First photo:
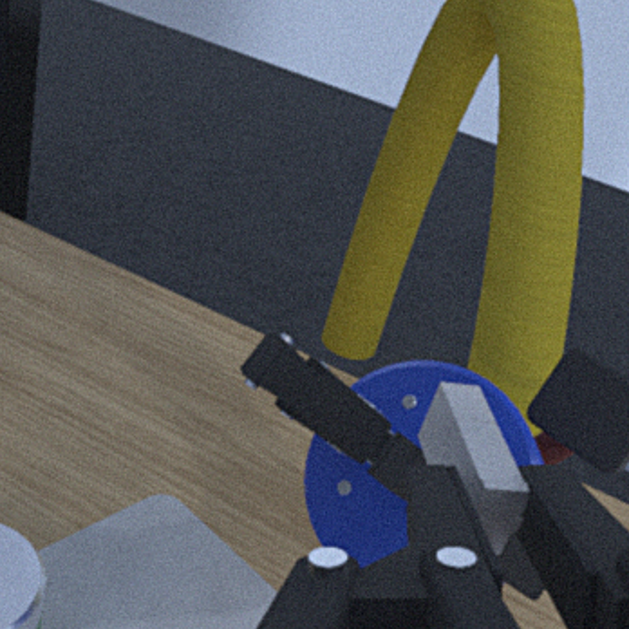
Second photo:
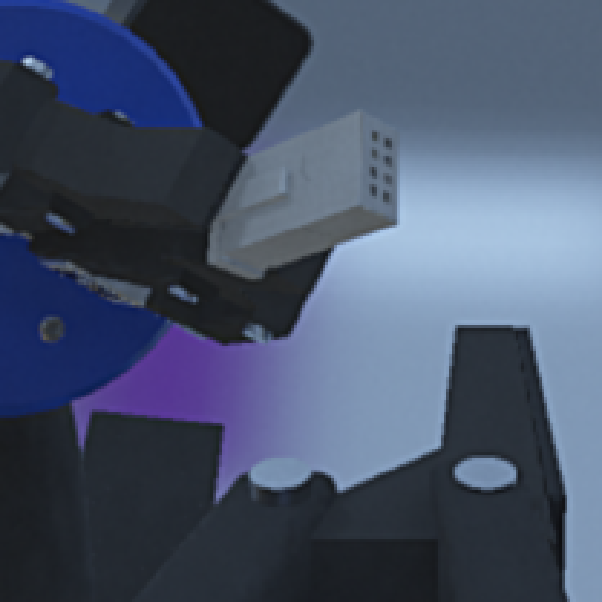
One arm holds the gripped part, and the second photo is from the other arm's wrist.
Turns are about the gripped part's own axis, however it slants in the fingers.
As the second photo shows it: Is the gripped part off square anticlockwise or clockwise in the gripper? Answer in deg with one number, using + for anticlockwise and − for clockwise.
+14

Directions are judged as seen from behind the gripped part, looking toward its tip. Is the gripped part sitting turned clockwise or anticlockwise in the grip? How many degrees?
clockwise, 14 degrees

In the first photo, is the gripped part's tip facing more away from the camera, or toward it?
away
